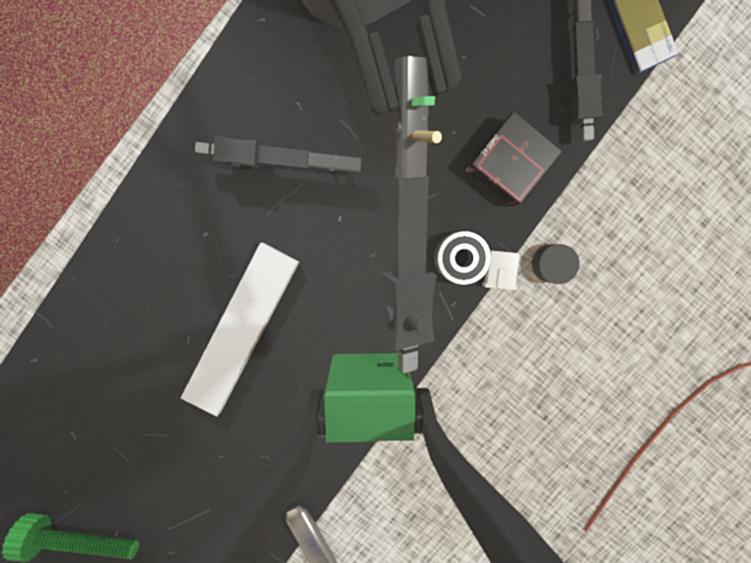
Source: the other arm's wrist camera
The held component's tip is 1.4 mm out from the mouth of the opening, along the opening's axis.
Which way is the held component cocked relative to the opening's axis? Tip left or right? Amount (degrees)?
0.0°
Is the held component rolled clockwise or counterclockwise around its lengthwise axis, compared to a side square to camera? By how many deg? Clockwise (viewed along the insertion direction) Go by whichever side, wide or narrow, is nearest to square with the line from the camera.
Can't tell exactly from this view: probably between 14.0° counterclockwise and 44.0° counterclockwise. I'd look again from closer, or from another side.
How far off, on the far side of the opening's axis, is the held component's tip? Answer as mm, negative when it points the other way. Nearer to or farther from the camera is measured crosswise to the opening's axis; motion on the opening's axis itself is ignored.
-7.3
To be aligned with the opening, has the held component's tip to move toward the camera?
No
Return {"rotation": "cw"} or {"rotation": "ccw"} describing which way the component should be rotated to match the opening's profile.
{"rotation": "cw"}
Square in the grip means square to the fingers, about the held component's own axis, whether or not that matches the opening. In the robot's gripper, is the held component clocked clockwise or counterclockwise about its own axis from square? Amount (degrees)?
Can't tell exactly from this view: somewhere between 1.0° clockwise and 29.0° counterclockwise. A closer look or another angle would help.
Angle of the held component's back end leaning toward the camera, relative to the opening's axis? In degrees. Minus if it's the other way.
+9.2
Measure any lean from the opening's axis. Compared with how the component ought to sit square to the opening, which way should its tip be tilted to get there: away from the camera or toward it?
Toward it
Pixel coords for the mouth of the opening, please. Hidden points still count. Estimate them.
(385, 364)
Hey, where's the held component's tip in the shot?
(407, 369)
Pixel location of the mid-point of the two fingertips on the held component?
(416, 102)
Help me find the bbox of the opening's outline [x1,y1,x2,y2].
[377, 361, 394, 366]
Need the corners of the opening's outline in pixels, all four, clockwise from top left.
(377, 361), (393, 361), (394, 366), (377, 366)
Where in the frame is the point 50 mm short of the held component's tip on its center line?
(409, 220)
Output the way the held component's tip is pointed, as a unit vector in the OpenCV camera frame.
[0.02, 0.93, 0.37]
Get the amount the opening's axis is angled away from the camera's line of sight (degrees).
66.6°
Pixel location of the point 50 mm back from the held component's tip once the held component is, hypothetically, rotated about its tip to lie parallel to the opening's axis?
(409, 216)
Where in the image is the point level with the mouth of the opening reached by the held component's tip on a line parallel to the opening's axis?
(407, 373)
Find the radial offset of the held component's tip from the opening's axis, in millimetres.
10.5 mm
